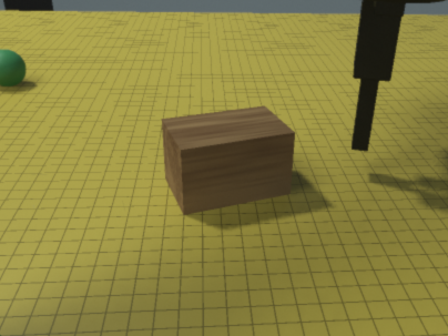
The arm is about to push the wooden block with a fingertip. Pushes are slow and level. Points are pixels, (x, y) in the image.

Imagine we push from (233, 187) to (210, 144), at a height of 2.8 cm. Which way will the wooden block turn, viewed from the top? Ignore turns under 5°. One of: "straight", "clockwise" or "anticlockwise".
clockwise

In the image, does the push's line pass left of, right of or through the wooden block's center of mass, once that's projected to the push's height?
Left of it

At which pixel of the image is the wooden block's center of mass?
(226, 157)

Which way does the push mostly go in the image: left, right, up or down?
up
